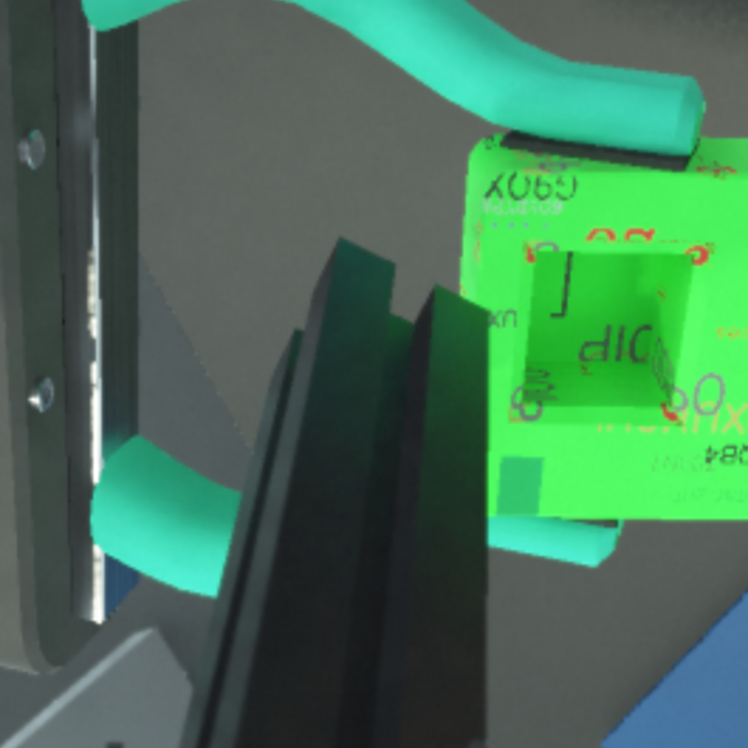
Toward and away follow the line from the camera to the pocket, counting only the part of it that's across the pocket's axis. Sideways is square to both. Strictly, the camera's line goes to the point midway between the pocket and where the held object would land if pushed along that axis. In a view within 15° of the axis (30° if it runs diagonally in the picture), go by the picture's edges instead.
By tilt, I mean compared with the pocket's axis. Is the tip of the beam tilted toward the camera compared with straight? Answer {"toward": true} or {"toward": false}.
{"toward": true}
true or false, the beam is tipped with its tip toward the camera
true
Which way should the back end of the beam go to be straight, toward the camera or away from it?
Toward the camera, by 4°.
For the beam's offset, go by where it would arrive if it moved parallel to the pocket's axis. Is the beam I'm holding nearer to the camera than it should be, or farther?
It's nearer than it should be.
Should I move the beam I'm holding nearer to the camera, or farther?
I should move it farther.
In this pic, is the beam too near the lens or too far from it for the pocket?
Too near
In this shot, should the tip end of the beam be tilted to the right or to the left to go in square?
It should be tilted to the left.
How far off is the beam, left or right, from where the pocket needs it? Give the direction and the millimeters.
27 mm left
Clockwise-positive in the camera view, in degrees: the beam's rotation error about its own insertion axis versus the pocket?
24°
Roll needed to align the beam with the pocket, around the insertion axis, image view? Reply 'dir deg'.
ccw 24
